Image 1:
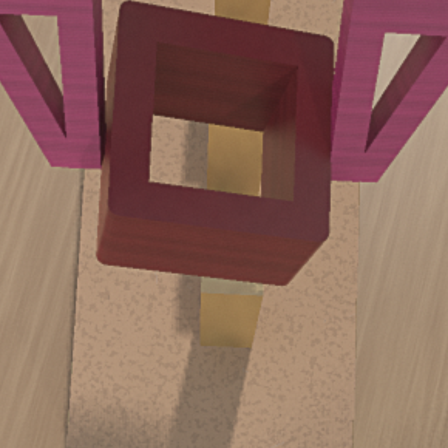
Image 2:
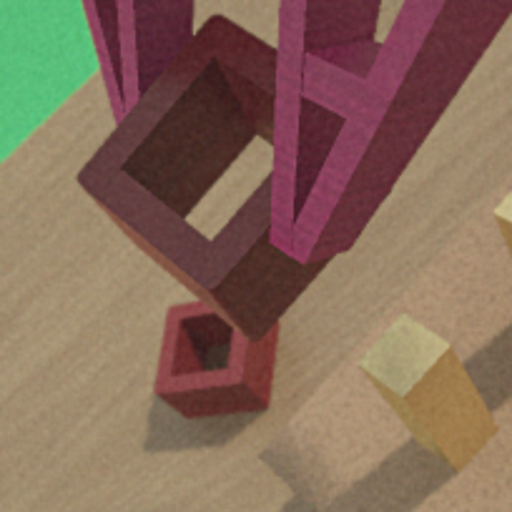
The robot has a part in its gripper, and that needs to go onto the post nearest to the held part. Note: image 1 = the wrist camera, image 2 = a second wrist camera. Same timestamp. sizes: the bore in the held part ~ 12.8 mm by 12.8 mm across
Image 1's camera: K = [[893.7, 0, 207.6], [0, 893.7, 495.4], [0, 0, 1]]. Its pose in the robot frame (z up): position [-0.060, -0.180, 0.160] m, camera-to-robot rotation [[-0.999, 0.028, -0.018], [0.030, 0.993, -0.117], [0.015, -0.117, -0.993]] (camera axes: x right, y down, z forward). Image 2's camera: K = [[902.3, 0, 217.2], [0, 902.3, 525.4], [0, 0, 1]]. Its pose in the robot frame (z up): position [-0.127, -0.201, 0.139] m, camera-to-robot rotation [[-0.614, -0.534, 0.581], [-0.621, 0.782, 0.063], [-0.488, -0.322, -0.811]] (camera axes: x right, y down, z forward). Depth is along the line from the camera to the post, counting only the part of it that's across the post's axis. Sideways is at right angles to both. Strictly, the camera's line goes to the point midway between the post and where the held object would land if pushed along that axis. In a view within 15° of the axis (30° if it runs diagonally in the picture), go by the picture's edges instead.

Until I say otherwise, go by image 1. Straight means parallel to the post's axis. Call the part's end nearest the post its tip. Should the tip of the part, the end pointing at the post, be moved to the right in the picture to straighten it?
Yes
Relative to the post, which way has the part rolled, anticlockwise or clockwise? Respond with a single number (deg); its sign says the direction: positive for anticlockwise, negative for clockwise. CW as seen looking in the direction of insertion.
0
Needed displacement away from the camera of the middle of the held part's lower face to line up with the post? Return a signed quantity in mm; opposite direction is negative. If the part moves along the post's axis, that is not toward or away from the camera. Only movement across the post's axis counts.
+3.1
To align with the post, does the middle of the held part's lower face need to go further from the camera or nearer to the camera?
further
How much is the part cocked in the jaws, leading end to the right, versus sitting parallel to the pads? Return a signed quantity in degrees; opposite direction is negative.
-11
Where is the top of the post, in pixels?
(233, 264)
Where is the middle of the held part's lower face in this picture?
(199, 182)
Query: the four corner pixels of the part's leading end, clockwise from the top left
(106, 75), (296, 106), (290, 288), (95, 265)
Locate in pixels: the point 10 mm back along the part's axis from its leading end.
(221, 132)
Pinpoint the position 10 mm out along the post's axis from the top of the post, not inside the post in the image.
(236, 233)
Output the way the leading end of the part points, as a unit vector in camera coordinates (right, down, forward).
[-0.21, 0.11, 0.97]
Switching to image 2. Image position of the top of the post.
(402, 354)
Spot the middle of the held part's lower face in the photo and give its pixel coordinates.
(256, 216)
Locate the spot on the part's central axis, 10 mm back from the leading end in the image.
(219, 157)
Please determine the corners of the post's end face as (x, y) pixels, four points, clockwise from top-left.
(402, 312), (450, 344), (402, 397), (357, 363)
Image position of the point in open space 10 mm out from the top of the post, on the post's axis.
(374, 312)
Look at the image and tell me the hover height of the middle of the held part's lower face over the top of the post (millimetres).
28.8
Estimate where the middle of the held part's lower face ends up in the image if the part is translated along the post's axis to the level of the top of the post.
(361, 355)
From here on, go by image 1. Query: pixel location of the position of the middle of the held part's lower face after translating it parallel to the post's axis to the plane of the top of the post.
(198, 284)
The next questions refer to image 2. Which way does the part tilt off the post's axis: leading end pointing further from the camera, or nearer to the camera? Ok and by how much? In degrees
11° further
